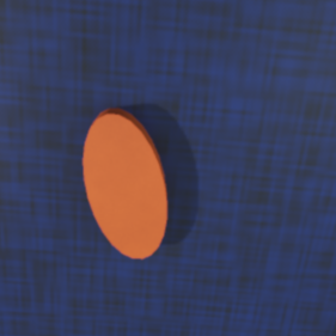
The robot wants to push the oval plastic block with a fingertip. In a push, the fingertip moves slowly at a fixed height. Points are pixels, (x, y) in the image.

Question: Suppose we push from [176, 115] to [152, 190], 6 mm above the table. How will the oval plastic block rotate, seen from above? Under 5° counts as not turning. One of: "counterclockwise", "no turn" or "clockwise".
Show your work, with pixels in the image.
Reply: In the image, it goes mostly down.
The center of mass is at [126, 186].
The push's line passes right of the center of mass.
Pushing down, right of the center of mass, turns it clockwise.
Answer: clockwise
